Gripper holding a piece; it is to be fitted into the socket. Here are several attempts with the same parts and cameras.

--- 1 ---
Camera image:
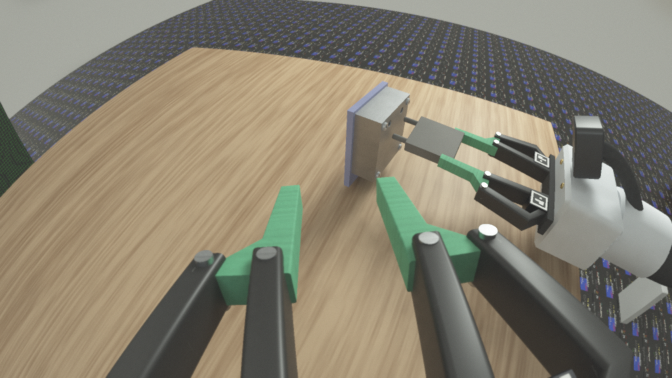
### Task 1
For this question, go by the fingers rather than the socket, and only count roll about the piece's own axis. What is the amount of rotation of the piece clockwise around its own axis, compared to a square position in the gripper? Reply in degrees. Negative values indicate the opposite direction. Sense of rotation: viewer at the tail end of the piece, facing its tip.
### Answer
-9
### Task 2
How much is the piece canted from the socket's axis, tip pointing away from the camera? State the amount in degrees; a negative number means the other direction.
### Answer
-1

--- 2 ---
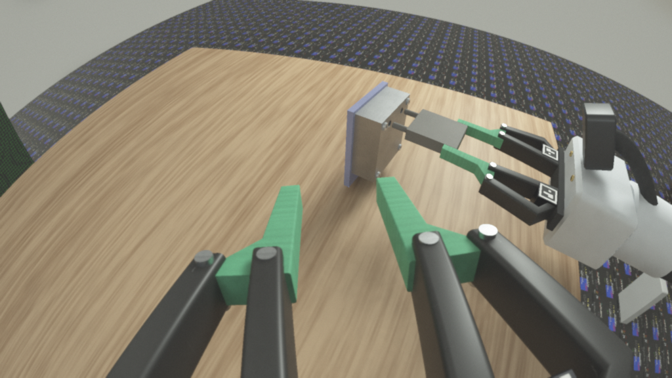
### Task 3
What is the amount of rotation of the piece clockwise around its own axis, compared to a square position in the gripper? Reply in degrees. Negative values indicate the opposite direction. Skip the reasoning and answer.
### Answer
0
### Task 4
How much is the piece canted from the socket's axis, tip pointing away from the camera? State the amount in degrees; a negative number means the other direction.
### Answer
0

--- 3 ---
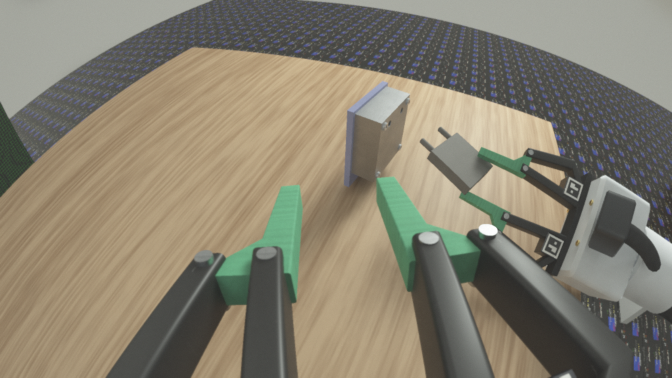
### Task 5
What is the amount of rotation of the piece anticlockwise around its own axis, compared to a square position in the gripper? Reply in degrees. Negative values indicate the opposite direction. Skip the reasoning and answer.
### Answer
-31
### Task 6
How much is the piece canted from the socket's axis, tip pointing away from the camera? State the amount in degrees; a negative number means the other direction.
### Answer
7

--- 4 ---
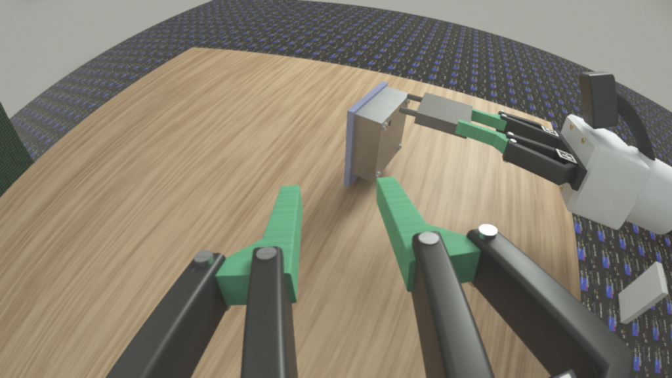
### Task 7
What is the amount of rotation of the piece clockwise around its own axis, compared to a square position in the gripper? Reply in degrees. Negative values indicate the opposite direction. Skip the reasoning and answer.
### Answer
-13
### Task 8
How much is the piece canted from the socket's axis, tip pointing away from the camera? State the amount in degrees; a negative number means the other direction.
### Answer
-8

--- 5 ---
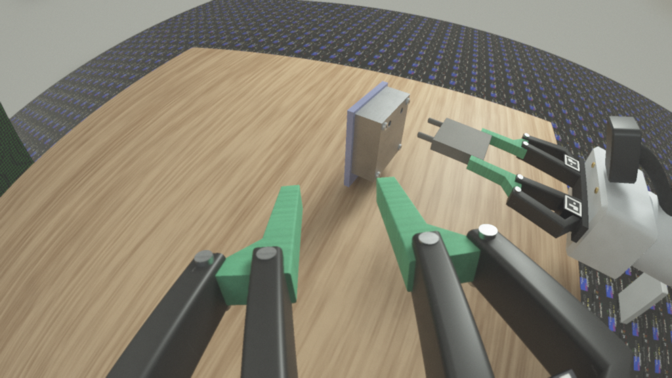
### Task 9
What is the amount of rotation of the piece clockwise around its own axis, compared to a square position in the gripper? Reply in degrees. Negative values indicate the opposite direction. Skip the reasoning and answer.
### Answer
0
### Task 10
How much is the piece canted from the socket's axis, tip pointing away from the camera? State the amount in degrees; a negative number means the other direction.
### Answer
0

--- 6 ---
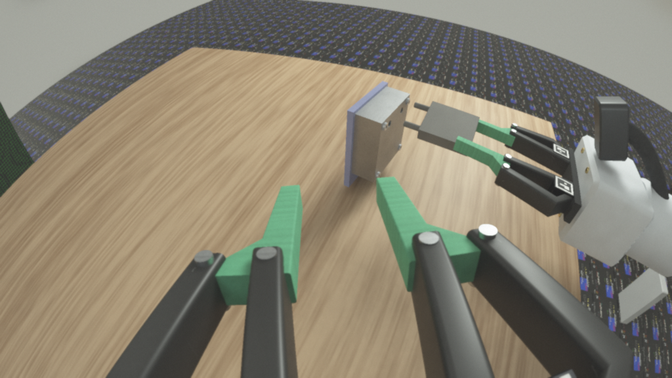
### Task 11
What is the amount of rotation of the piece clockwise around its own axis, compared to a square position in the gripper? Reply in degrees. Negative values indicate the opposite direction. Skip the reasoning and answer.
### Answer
-17
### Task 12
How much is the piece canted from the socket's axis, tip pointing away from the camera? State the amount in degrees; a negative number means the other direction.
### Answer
-3

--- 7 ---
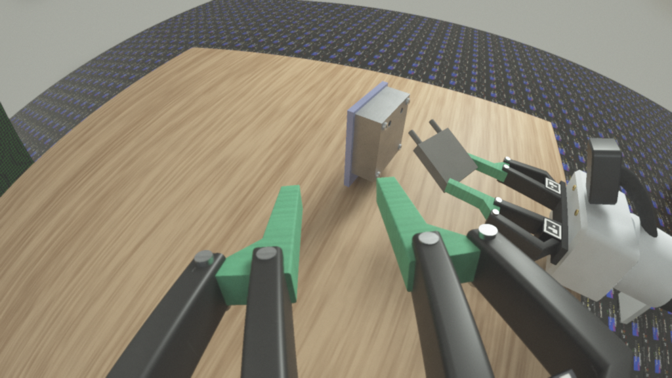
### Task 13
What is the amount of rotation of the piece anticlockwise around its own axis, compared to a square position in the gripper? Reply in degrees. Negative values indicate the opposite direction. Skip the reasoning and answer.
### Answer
17

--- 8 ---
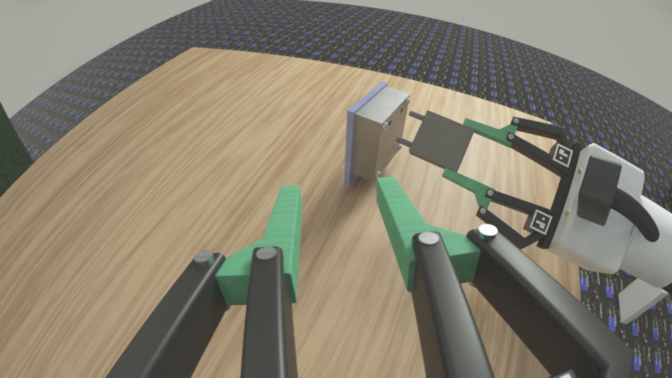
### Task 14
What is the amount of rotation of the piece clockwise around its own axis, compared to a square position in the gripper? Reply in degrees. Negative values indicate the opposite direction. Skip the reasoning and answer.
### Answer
2
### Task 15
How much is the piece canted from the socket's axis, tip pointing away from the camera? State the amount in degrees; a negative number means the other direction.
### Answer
-1
